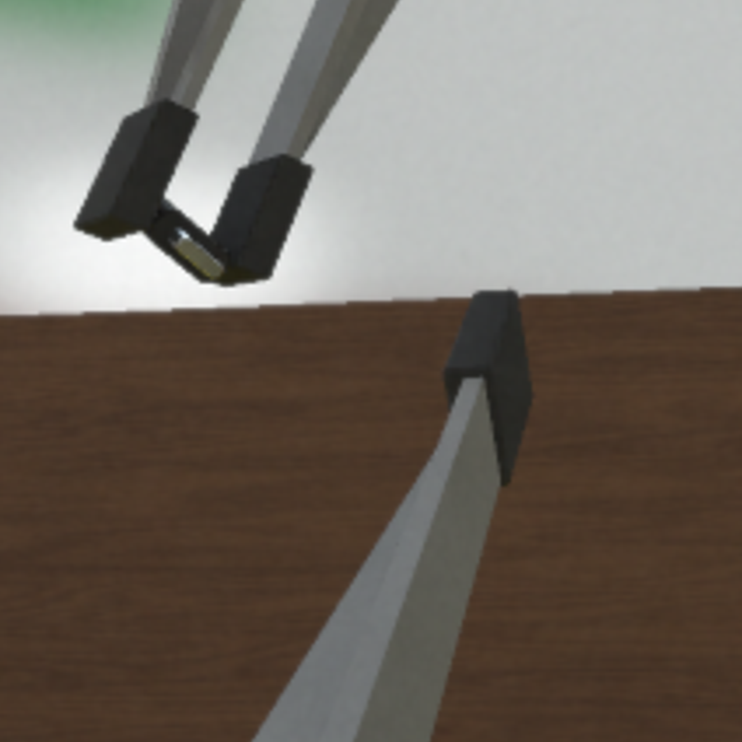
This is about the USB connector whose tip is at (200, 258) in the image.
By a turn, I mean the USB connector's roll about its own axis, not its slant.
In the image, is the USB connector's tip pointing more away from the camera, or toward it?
Toward

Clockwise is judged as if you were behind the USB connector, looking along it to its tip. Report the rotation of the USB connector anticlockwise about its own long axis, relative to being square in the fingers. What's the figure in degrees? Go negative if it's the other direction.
+17

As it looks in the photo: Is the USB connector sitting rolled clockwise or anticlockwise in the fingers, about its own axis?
Clockwise

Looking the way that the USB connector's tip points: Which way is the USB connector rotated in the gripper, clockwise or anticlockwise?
Anticlockwise
